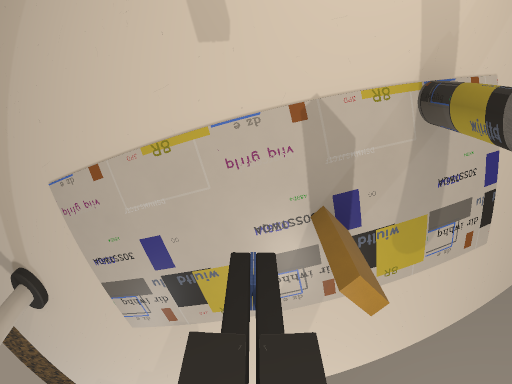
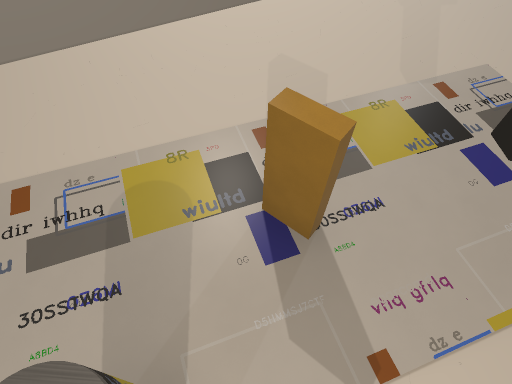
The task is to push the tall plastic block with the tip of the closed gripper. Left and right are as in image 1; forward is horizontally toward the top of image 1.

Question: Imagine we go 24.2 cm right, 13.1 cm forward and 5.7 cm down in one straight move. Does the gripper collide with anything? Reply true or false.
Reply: true
